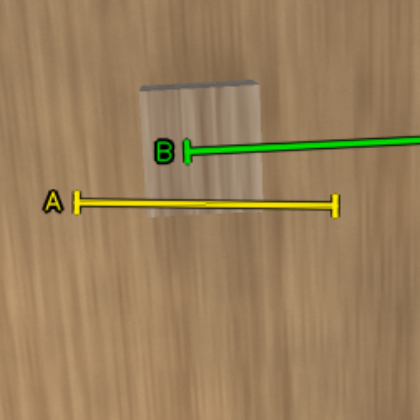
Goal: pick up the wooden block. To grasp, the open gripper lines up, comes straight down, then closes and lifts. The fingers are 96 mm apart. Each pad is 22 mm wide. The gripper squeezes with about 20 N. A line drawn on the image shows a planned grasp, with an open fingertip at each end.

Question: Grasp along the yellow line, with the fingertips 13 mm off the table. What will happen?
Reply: It's held firmly, and lifts cleanly.
